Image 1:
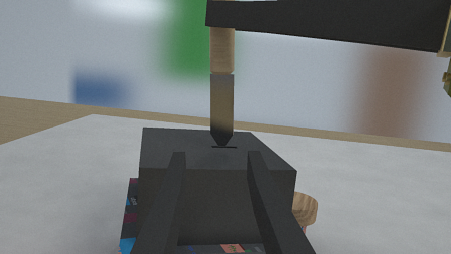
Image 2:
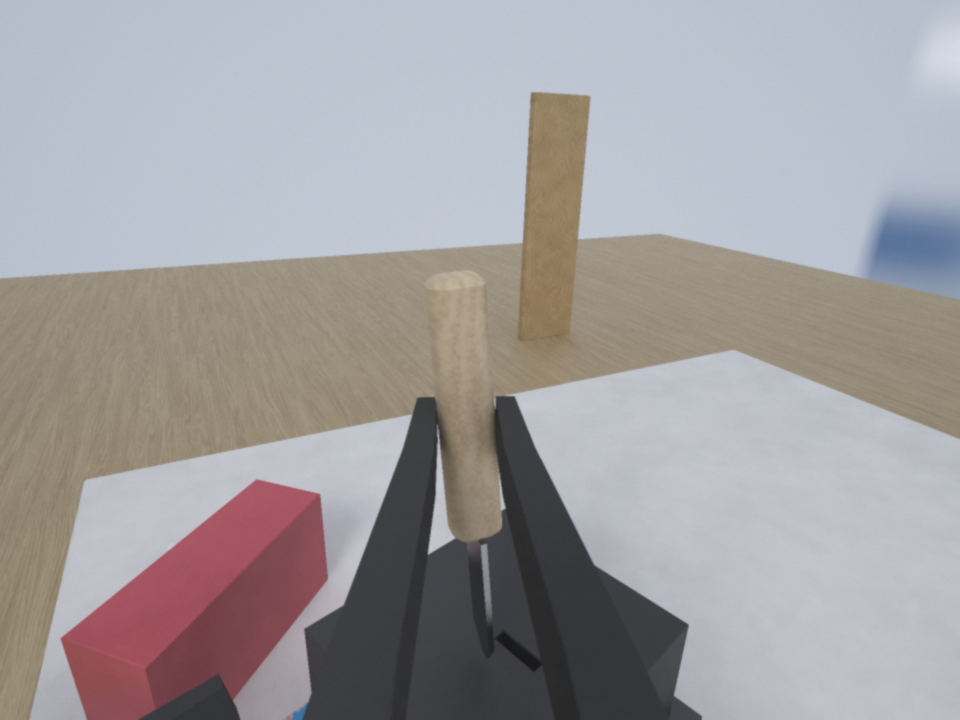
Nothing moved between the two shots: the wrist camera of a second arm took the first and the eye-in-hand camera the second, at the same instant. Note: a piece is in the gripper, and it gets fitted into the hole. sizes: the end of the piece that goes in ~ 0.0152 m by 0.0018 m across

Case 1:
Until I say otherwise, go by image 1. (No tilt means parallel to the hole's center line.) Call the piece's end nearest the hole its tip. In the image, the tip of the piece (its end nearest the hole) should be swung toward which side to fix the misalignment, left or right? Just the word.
left
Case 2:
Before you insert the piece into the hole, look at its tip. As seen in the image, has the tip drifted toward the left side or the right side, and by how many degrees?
The right side, 5 degrees
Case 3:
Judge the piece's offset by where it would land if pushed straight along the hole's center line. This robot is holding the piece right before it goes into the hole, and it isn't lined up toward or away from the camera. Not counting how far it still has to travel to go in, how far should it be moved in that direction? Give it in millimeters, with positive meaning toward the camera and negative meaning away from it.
-12 mm
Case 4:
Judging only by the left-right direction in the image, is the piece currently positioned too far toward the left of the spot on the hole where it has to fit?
Yes
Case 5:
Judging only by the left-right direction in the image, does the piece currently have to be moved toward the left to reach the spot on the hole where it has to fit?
No
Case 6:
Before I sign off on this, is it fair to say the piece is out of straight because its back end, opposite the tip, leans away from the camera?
No
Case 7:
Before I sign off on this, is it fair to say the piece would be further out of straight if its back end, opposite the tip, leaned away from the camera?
No
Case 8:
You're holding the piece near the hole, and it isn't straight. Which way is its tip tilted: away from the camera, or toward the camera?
away
